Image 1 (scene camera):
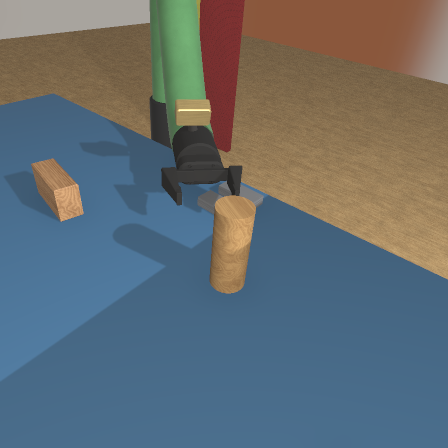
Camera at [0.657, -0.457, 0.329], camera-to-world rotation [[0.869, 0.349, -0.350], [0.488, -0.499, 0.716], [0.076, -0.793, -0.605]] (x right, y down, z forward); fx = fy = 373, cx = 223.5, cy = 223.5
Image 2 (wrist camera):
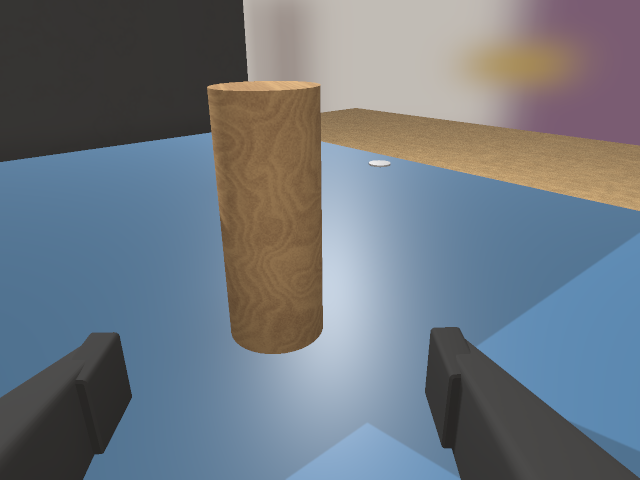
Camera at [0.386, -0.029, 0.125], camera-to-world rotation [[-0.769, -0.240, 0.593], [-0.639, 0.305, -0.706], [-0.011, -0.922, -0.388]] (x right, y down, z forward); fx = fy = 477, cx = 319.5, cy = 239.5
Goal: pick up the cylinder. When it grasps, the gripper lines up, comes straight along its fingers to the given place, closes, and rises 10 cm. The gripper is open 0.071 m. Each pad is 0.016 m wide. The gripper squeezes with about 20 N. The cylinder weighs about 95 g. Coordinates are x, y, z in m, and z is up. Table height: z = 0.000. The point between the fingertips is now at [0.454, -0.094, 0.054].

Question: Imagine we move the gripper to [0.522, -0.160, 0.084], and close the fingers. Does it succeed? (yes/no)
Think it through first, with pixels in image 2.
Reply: Open fingertips: [177, 153] and [356, 151]
Their height above the table: 0.084 m
Way in: clear.
The fingers overlap it by 0.017 m from their tips.
Width at the pads: 0.041 m
Once gripped, the pads press on it about 10° from head-on.
Weight: about 95 g
Center of mass: [271, 218]
The pads can hold that.
Answer: yes

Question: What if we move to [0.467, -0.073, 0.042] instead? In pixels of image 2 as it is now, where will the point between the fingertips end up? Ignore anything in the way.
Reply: [175, 427]

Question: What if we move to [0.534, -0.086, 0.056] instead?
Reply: [81, 274]

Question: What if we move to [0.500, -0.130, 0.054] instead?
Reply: [256, 259]

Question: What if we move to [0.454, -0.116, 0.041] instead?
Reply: [335, 362]

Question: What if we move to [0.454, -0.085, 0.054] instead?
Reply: [248, 383]

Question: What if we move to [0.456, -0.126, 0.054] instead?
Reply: [351, 305]

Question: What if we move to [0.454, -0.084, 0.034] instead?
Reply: [253, 451]
